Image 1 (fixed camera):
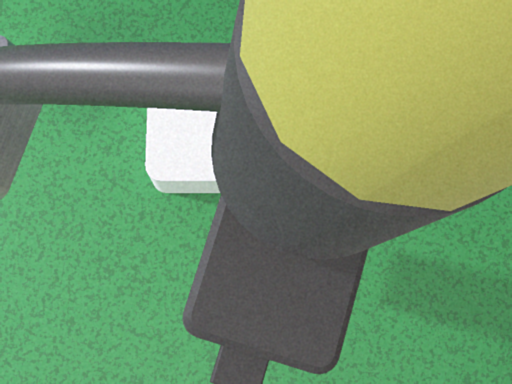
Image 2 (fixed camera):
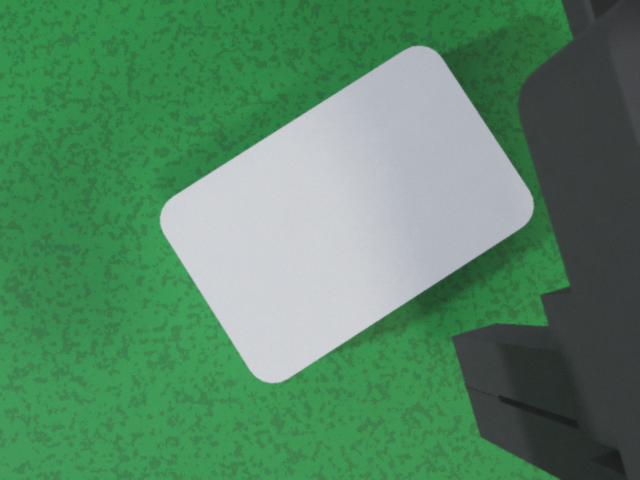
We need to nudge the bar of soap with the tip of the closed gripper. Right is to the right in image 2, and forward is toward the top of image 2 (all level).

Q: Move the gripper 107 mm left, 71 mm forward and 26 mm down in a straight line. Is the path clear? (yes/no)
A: no
